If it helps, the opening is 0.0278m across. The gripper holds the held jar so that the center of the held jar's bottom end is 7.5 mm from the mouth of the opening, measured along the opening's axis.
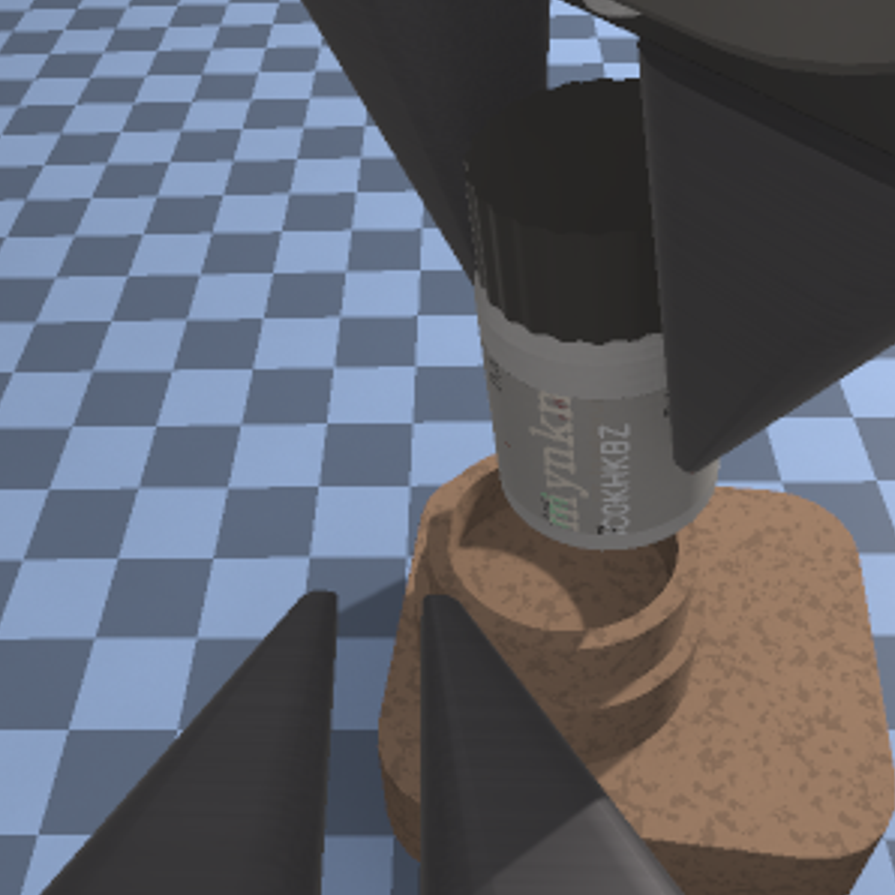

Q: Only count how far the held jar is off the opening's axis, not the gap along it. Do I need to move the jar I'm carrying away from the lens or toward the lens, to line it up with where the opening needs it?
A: I need to move it toward the lens.
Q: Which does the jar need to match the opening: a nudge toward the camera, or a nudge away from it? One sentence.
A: It needs a nudge toward the camera.
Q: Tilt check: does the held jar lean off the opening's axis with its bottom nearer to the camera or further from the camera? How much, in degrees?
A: 4.4° further
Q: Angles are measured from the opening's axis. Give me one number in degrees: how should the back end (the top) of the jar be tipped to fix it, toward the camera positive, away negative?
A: -4.4°
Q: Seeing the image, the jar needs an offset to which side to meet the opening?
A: The left
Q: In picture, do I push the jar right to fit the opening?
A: No
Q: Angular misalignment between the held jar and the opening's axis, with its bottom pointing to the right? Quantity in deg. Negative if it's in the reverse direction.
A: 5.2
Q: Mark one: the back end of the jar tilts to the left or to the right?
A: left
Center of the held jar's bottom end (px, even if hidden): (607, 473)
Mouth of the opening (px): (561, 536)
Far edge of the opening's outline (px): (570, 456)
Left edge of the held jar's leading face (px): (518, 470)
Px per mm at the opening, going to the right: 8.4
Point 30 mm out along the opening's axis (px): (576, 343)
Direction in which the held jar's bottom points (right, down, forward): [0.14, 0.65, 0.74]
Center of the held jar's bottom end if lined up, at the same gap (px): (564, 494)
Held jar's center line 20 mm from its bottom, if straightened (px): (622, 341)
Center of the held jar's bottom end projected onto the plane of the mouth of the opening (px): (602, 516)
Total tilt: 6.8°
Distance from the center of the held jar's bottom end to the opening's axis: 6.1 mm
